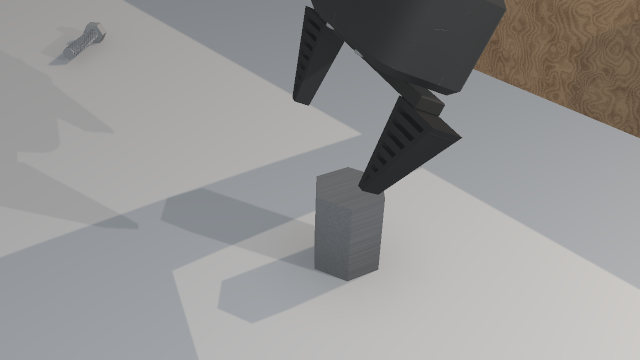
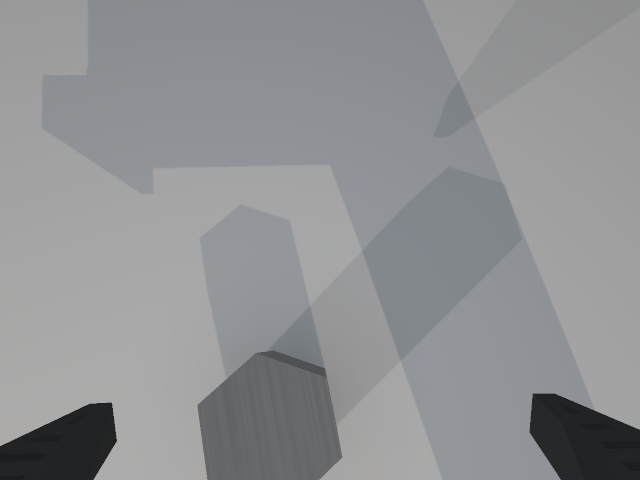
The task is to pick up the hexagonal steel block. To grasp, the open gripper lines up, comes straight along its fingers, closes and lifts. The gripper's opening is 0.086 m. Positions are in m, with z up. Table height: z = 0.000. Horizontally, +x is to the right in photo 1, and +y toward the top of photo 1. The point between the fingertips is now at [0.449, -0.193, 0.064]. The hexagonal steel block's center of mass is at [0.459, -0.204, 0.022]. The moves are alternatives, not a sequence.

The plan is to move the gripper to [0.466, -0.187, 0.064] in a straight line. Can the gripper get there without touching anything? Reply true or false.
true

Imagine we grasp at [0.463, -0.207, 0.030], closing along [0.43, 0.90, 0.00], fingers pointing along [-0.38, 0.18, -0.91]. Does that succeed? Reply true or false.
true

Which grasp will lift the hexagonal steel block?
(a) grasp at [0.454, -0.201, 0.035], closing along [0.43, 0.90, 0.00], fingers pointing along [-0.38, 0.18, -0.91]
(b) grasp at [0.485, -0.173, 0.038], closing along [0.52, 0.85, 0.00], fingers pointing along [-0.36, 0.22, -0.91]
(a)

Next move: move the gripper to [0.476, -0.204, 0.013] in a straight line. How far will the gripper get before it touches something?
All the way

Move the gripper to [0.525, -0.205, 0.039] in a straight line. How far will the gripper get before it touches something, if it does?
All the way

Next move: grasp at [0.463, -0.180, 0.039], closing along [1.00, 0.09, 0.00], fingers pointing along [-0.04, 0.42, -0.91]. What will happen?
It slips out as the fingers close.

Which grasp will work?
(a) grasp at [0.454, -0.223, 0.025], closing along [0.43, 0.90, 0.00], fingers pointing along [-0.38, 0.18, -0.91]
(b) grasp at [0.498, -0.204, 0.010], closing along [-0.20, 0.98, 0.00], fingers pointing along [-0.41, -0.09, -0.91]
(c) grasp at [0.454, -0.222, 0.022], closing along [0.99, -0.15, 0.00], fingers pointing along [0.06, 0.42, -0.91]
(a)

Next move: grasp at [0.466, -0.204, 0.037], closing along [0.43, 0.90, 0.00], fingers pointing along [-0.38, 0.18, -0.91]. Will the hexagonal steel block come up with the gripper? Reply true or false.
true

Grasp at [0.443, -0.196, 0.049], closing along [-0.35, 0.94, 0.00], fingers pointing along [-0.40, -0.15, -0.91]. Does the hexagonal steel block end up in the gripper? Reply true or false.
false

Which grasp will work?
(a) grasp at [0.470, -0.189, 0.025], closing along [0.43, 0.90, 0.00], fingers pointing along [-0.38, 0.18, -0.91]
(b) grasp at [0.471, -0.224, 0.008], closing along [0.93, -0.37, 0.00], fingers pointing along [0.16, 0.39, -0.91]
(a)

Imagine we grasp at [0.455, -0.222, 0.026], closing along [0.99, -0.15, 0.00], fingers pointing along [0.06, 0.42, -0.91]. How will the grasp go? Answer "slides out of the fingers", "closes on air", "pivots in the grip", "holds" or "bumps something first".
slides out of the fingers
